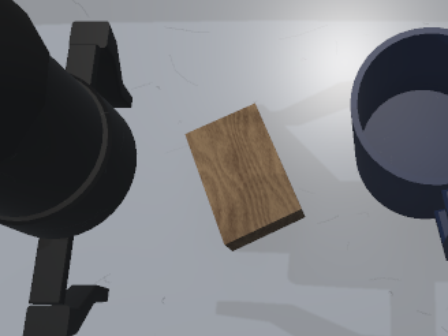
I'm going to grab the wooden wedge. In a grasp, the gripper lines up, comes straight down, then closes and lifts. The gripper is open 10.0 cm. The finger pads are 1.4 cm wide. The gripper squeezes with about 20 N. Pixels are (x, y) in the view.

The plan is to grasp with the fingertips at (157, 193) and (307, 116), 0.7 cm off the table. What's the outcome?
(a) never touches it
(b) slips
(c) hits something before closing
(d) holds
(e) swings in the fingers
d
